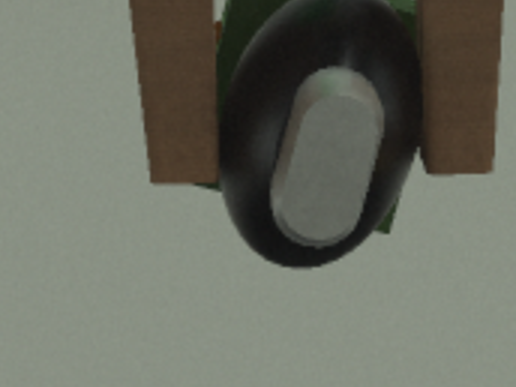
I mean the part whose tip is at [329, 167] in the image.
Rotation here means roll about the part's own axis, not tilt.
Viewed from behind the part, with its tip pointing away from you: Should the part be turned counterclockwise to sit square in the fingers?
no
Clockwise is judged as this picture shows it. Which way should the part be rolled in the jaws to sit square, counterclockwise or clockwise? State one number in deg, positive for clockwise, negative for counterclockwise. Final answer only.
-17
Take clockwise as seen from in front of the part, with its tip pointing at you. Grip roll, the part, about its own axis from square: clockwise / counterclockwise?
clockwise
